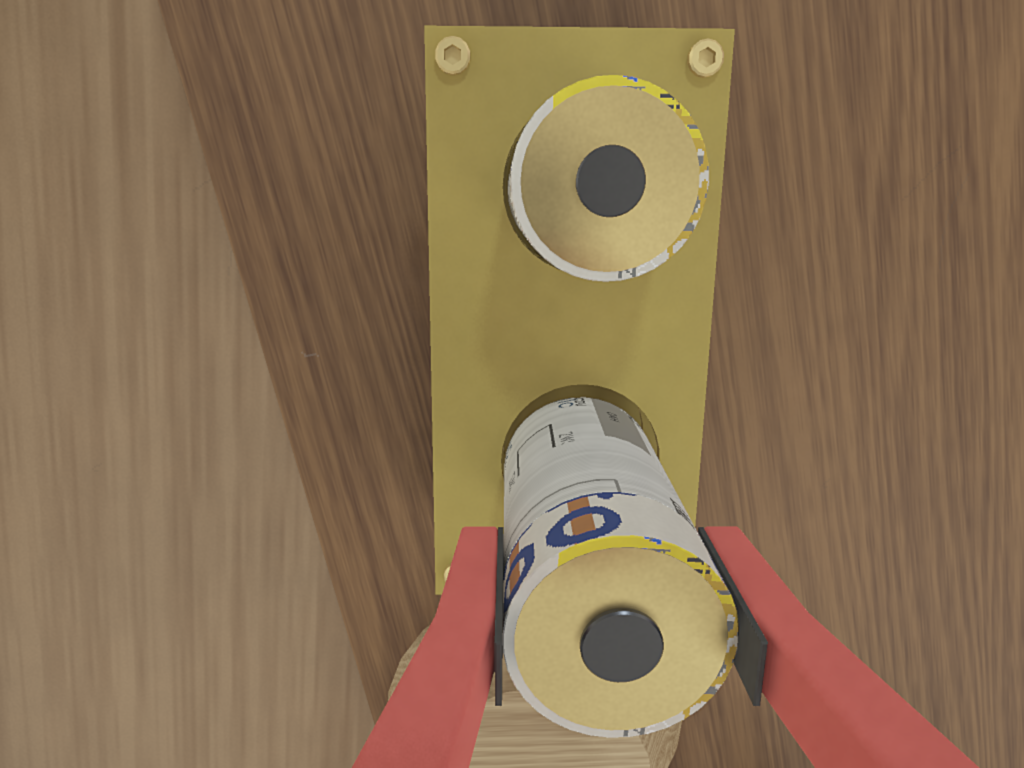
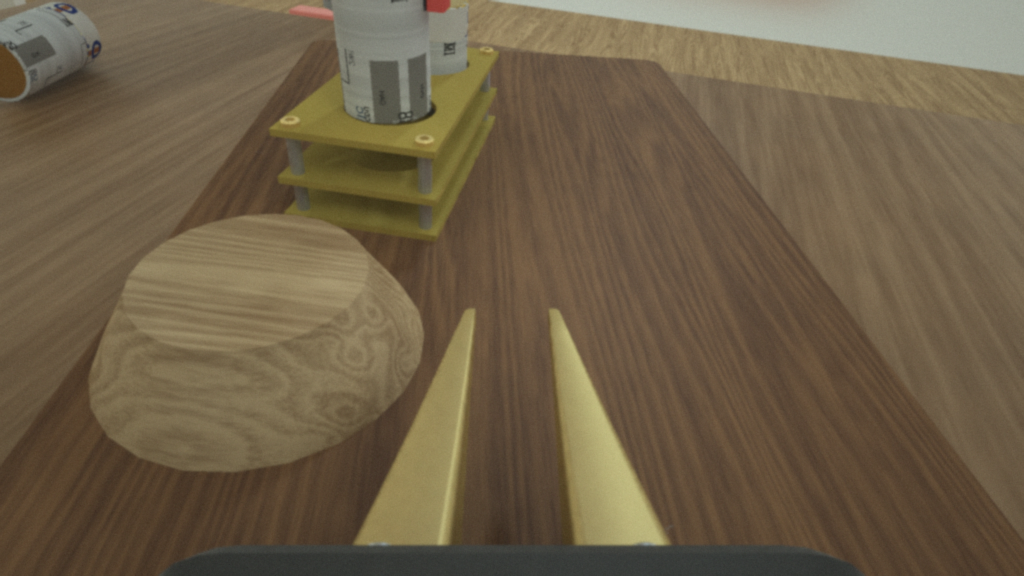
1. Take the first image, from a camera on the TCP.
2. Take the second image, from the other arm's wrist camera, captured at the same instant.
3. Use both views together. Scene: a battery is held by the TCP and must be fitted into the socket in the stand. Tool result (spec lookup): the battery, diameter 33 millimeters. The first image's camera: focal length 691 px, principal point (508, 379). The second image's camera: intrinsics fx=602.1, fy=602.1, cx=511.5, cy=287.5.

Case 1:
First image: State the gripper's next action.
Shift the battery 1.0 mm towards the camera. Then guide it straight in.
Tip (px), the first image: (578, 467)
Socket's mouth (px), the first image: (580, 461)
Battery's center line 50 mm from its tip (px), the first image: (609, 597)
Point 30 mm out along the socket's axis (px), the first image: (598, 519)
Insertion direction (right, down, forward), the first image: [-0.01, -0.24, 0.97]
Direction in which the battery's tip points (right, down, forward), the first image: [0.00, -0.28, 0.96]
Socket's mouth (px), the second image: (390, 107)
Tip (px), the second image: (388, 106)
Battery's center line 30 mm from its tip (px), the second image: (382, 25)
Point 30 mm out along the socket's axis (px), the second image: (386, 25)
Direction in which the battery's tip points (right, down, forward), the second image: [-0.06, 0.77, 0.64]
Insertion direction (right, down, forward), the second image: [-0.07, 0.79, 0.61]
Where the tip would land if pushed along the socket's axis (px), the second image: (388, 108)
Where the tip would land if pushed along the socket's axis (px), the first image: (577, 466)
